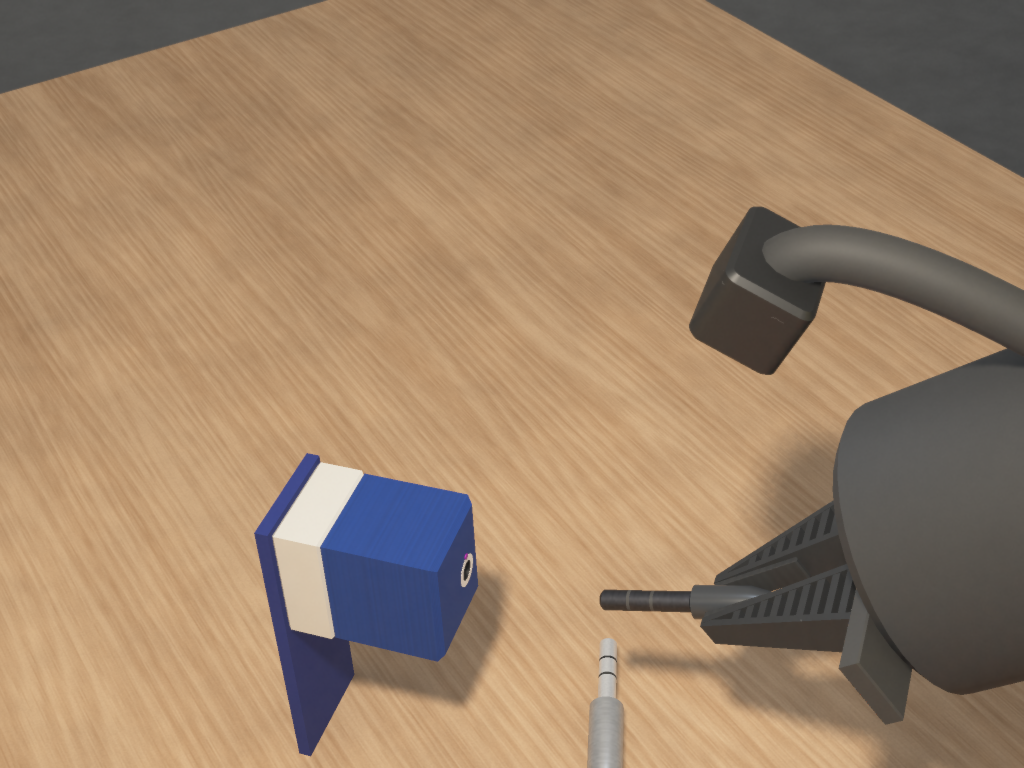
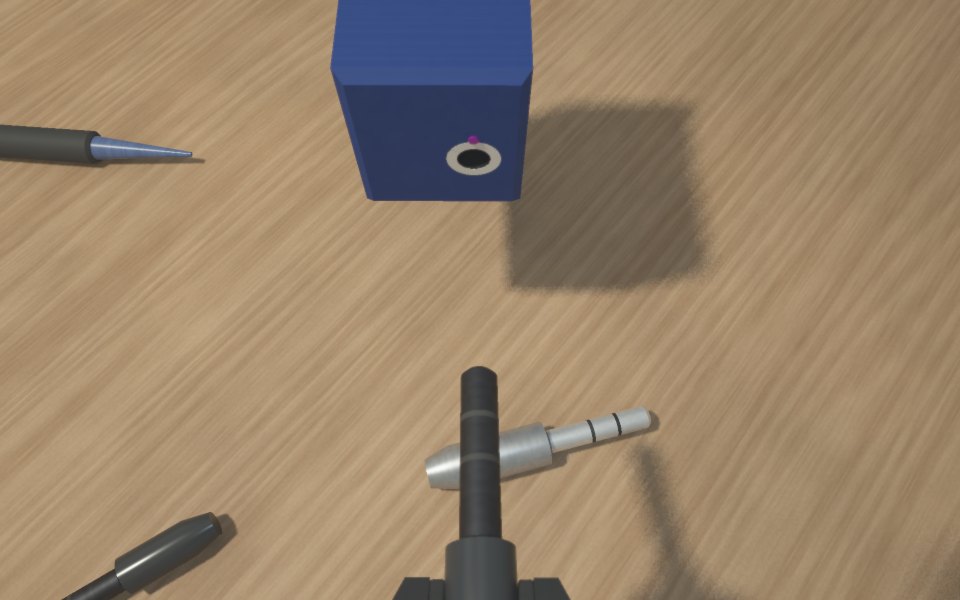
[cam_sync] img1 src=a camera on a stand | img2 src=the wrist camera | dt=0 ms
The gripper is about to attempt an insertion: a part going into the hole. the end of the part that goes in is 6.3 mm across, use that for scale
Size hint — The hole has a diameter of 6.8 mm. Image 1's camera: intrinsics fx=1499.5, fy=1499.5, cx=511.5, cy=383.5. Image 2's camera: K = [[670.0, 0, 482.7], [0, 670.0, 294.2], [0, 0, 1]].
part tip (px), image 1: [601, 599]
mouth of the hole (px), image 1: [466, 570]
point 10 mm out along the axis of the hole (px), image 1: [496, 576]
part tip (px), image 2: [479, 372]
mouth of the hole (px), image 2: [473, 159]
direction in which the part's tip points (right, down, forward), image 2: [-0.01, -0.78, 0.63]
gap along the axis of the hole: 43.8 mm
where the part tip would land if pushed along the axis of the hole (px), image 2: [479, 162]
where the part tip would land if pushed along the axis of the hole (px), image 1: [468, 570]
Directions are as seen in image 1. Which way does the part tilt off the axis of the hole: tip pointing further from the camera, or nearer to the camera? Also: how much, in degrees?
11 deg further
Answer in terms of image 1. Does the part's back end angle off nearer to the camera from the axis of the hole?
yes
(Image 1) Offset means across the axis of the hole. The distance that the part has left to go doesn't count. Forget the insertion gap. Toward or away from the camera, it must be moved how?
Toward the camera
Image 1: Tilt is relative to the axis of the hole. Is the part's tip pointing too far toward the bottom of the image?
Yes
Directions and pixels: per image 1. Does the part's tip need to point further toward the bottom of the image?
No
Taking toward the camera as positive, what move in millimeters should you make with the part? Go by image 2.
1.2 mm
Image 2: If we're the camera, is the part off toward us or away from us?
away from us
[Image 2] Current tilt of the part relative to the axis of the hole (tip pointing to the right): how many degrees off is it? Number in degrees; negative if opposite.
0
